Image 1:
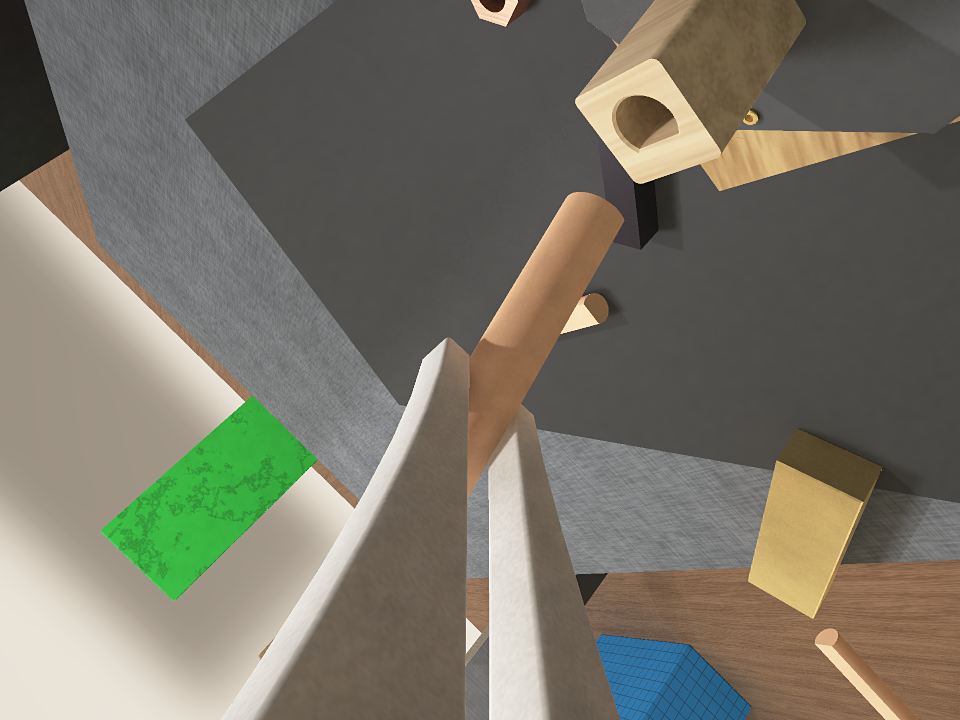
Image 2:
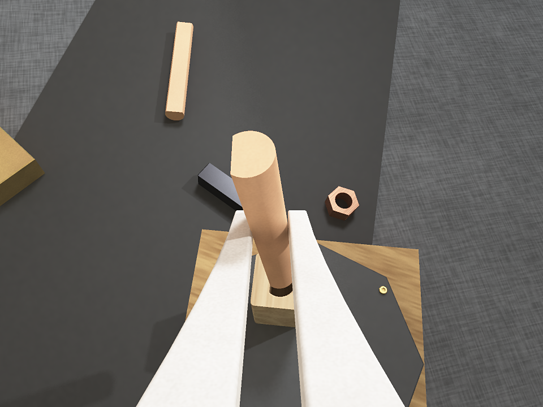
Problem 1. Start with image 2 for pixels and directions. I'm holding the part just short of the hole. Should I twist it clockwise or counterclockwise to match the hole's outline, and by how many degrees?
Clockwise, 6 degrees.
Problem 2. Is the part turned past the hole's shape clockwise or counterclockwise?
counterclockwise
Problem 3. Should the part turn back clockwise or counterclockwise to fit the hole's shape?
clockwise
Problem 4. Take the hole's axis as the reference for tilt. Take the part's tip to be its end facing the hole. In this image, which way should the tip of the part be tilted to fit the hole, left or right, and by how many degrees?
Left, 6 degrees
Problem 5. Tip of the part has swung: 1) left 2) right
2
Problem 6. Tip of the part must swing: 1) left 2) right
1
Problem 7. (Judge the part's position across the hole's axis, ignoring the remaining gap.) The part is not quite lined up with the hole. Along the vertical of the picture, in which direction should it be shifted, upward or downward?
Upward
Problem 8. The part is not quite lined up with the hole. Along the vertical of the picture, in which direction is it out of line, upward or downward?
Downward
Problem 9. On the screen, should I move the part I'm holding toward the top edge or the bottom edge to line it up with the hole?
top
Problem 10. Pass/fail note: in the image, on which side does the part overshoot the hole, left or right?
Left
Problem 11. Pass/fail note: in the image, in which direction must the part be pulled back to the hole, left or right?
Right
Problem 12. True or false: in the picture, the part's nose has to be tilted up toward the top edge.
True
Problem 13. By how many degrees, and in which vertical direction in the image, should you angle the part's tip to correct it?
3° up
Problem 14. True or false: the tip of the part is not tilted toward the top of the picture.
True
